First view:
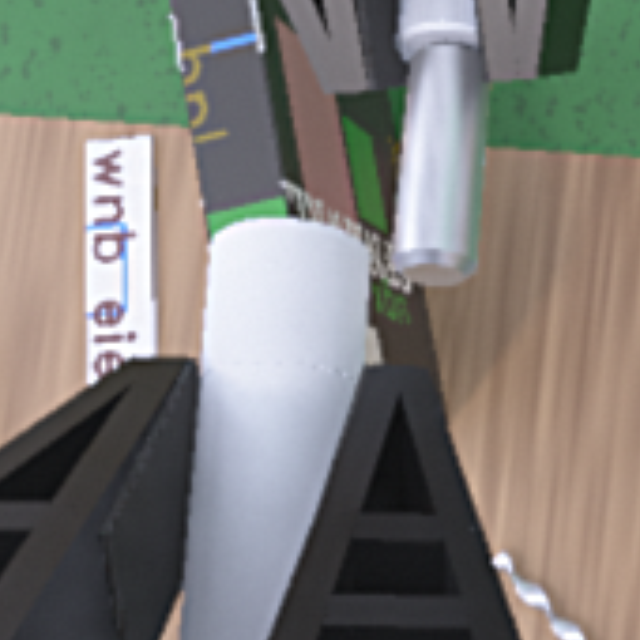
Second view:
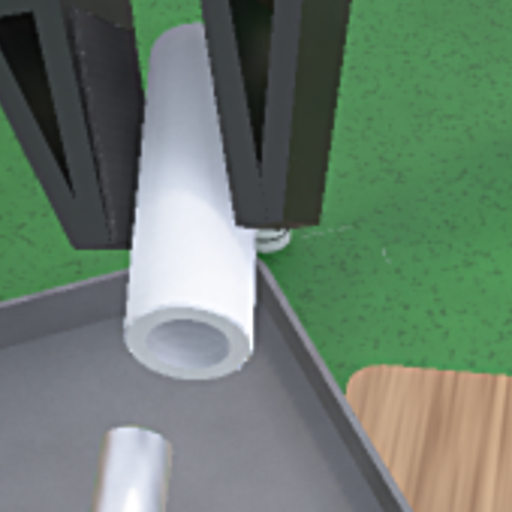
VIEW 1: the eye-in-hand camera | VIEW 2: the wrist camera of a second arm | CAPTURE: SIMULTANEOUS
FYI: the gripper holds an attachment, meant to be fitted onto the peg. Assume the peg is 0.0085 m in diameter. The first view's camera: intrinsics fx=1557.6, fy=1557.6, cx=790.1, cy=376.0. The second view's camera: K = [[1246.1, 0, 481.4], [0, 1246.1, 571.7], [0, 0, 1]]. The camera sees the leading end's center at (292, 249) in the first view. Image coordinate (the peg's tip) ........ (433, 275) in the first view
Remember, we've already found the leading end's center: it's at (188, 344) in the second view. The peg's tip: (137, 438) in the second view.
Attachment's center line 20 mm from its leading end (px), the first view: (278, 456)
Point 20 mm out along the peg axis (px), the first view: (417, 465)
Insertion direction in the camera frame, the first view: [0.01, -0.95, 0.32]
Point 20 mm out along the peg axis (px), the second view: (156, 307)
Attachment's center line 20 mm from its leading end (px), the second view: (197, 207)
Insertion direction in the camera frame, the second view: [0.00, 0.89, -0.45]
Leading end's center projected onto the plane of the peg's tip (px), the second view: (186, 367)
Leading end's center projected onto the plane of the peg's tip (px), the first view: (295, 218)
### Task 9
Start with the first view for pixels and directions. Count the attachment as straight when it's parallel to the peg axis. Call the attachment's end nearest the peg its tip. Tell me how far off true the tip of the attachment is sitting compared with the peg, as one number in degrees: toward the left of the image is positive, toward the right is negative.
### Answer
2°
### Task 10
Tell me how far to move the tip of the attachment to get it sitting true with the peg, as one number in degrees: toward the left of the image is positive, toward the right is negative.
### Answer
-2°
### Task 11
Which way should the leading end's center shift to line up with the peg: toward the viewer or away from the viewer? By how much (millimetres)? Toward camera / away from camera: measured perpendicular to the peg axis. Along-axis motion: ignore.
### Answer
10.4 mm away
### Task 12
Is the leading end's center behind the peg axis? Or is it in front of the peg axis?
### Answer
In front
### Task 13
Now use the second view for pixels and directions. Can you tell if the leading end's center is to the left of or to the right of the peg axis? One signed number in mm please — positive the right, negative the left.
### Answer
4.3
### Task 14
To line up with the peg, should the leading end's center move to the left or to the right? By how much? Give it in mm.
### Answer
4.3 mm left
